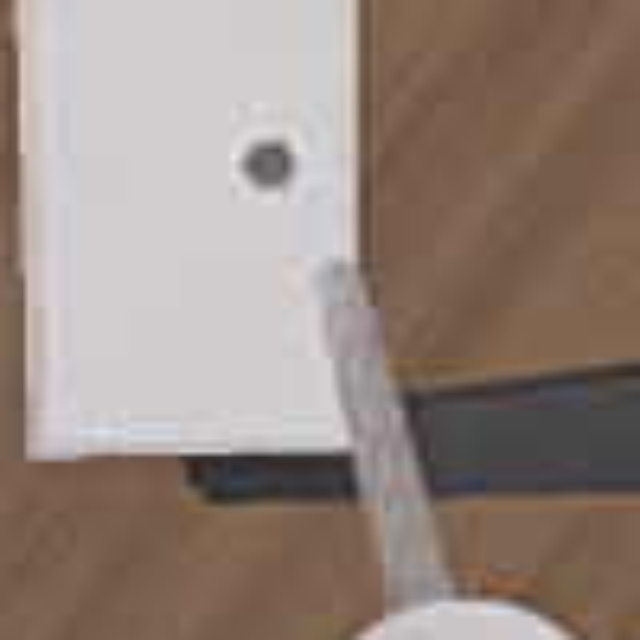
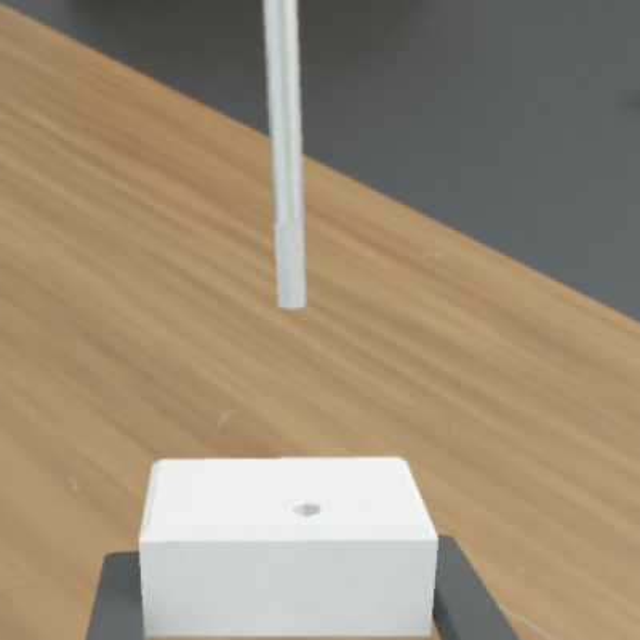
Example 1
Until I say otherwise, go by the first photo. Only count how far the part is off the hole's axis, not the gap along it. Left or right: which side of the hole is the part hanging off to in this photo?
right

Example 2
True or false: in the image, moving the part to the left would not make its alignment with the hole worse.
True

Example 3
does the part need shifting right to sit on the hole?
no

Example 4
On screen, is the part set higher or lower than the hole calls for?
lower

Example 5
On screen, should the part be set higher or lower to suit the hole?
higher

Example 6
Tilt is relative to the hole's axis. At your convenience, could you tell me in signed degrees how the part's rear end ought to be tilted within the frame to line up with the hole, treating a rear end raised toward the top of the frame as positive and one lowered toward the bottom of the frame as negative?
+3°

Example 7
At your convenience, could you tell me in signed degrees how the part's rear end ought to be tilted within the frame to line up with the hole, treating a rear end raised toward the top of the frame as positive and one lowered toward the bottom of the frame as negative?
+3°
